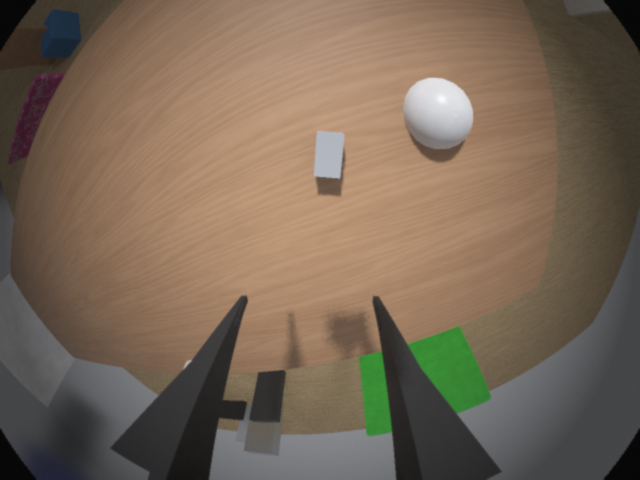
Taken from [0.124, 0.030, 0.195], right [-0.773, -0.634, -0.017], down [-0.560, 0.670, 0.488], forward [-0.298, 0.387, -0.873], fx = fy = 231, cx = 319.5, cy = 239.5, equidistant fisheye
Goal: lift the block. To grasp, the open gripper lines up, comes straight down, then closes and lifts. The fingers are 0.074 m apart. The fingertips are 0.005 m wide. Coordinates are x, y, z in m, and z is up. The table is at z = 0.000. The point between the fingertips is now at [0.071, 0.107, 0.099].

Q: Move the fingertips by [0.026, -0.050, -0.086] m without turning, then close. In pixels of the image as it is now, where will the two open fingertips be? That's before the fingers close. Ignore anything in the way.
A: [282, 171] and [373, 170]

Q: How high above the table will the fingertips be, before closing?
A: 0.012 m

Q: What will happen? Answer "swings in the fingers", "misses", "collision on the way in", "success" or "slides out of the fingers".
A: success

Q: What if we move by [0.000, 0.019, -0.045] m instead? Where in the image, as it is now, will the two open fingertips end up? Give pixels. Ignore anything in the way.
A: [251, 272] and [344, 272]

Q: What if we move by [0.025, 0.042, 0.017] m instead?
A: [182, 327] and [291, 339]

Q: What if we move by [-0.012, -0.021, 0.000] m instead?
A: [282, 288] and [411, 285]

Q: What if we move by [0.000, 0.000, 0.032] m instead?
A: [232, 339] and [382, 342]
